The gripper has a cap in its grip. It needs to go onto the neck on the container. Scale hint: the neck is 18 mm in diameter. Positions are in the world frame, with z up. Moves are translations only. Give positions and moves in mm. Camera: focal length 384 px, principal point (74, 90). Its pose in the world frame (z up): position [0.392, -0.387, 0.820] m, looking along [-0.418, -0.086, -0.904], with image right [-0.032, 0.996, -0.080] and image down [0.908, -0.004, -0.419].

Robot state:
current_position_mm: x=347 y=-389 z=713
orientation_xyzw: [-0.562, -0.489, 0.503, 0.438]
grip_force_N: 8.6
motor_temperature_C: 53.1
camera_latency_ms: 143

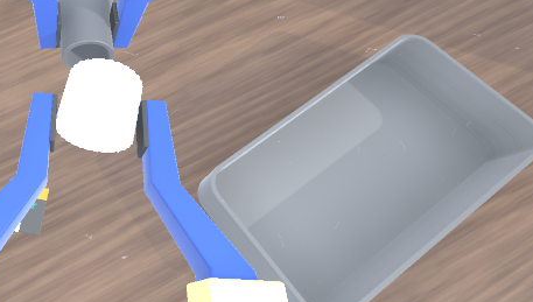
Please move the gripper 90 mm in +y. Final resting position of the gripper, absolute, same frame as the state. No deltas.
x=347 y=-299 z=713
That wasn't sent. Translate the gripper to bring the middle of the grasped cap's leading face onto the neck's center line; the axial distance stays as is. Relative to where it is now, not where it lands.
x=1 y=-5 z=-1
